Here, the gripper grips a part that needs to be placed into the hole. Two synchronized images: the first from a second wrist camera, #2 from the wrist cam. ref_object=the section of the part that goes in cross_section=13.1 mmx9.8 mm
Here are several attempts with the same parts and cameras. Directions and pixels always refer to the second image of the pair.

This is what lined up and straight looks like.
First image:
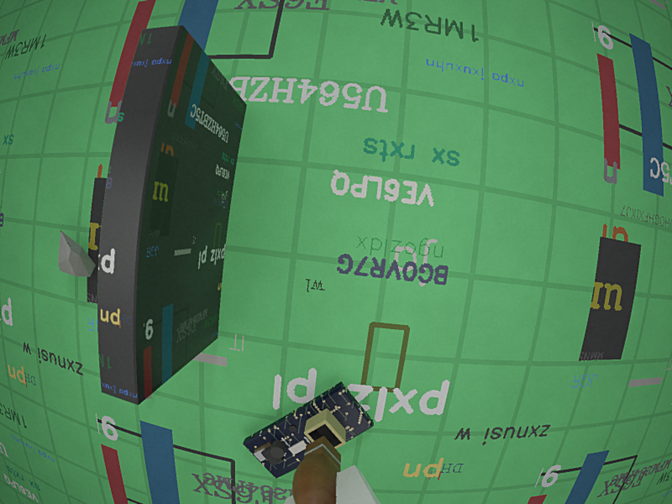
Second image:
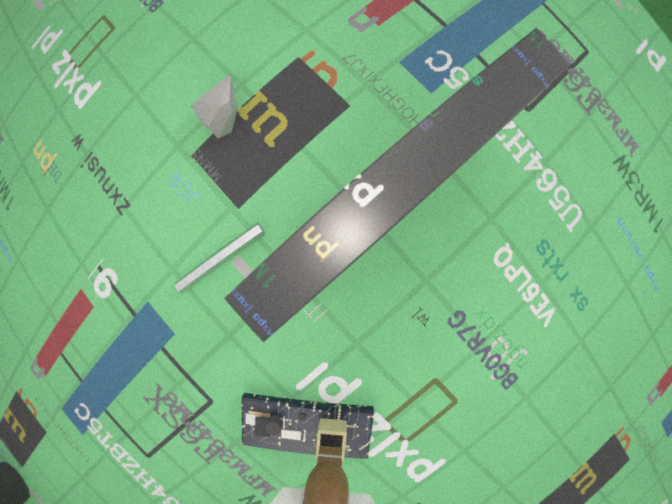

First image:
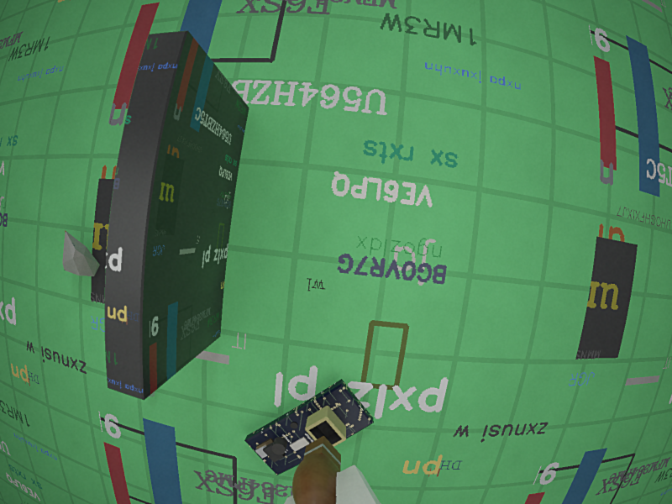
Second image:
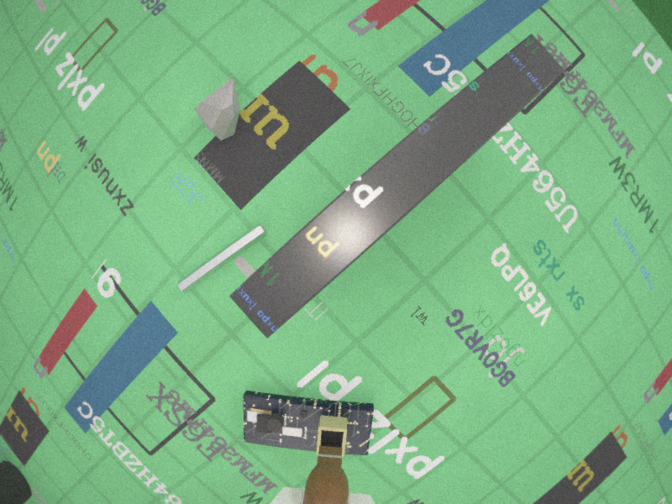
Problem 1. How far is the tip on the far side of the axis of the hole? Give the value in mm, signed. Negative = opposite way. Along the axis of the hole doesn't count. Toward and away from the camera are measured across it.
0
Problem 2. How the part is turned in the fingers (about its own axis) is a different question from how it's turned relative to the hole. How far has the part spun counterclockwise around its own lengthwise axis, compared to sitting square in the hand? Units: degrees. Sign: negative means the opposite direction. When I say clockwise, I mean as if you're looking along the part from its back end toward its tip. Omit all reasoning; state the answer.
0
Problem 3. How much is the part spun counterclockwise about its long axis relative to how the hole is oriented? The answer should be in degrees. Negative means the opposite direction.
0
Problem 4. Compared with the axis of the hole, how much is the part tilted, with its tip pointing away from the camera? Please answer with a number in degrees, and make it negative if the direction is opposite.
0
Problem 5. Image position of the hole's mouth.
[331, 442]

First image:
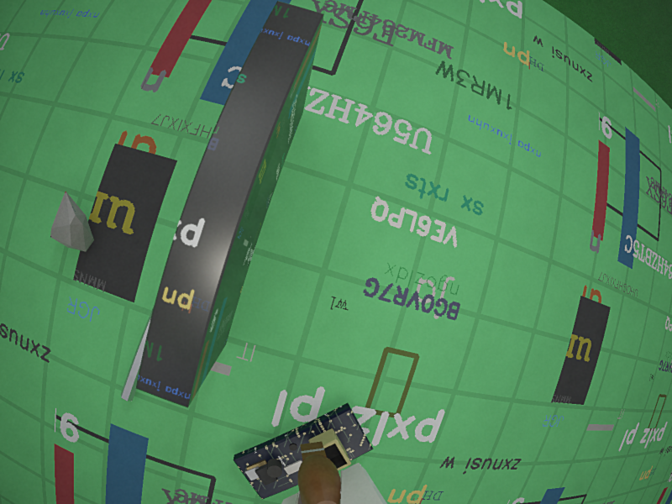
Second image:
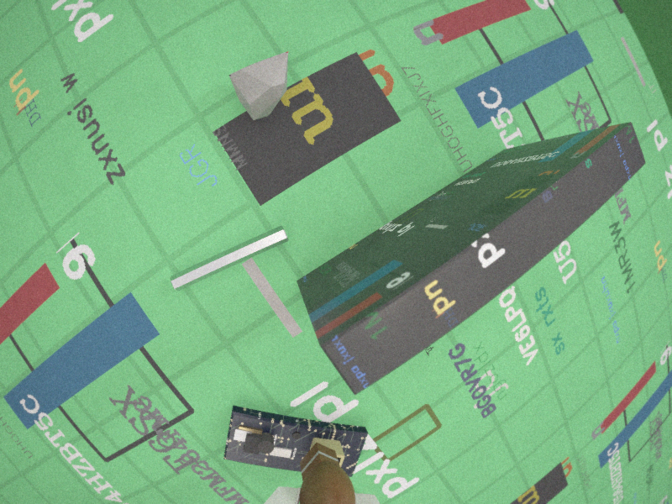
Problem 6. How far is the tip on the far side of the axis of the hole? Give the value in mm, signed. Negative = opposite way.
-9
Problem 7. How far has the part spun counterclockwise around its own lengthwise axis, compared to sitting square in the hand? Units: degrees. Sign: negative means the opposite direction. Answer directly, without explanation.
-31
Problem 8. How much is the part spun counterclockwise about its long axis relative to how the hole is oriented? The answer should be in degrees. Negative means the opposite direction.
-20
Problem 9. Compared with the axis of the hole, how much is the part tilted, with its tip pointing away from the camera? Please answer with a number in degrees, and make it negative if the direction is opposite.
0
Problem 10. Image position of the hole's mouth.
[326, 467]

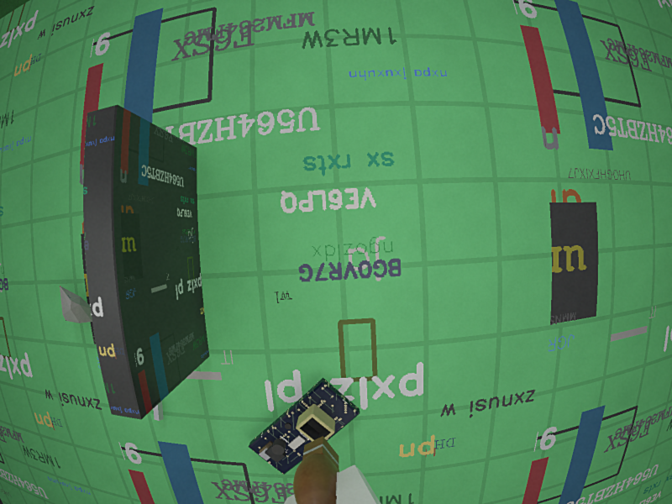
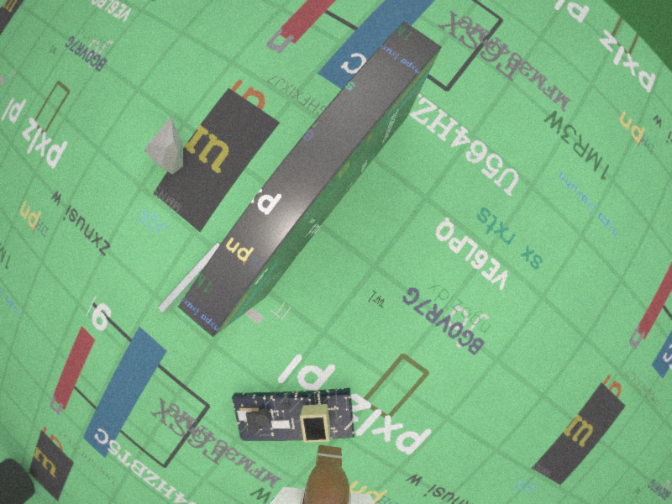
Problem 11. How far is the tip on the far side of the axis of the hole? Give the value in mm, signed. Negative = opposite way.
-3
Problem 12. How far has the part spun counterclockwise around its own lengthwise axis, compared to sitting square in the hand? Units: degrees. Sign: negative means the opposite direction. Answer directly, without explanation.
-4
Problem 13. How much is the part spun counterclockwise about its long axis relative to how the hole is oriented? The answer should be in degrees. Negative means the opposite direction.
-14
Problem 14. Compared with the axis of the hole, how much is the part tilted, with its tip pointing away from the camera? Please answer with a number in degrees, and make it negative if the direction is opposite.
-1
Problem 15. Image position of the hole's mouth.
[314, 429]

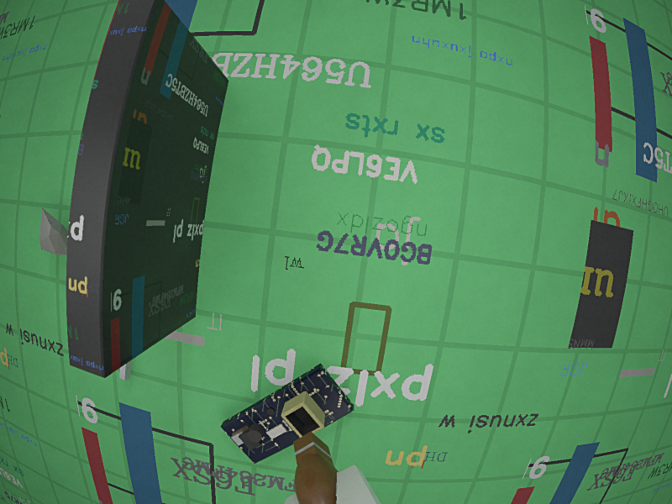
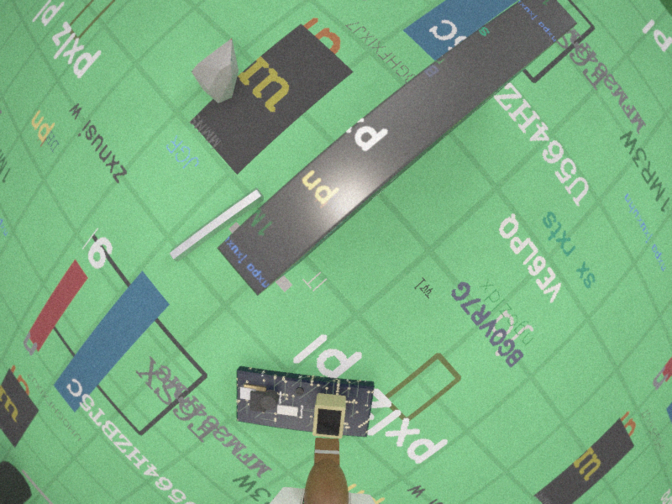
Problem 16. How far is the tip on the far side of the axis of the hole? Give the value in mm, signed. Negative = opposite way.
7
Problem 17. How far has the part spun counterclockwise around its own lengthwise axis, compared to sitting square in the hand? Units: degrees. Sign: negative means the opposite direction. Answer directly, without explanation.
-1
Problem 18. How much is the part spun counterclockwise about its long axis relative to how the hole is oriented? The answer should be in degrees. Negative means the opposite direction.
0
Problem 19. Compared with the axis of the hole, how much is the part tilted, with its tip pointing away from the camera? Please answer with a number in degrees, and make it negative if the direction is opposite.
-15
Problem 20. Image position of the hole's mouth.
[328, 422]
